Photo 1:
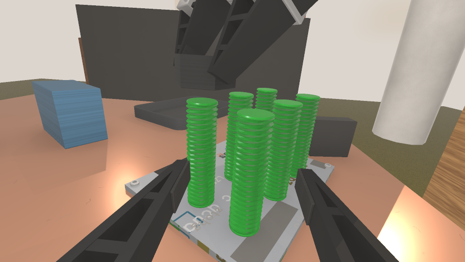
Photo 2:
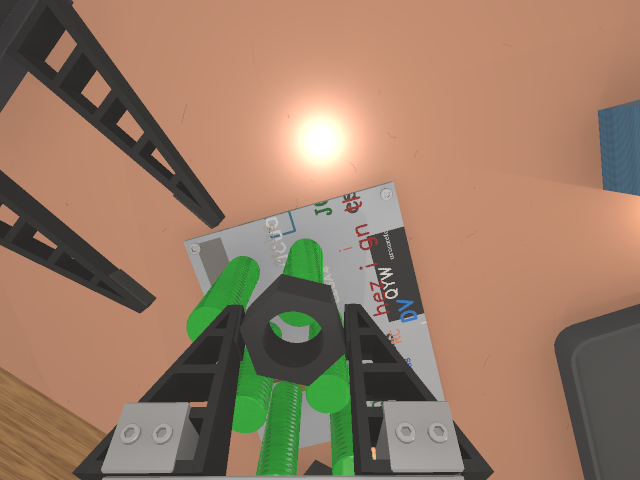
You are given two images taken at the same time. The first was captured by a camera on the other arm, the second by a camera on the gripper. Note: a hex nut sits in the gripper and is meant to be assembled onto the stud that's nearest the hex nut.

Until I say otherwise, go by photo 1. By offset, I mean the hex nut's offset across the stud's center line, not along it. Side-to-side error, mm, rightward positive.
1.3 mm
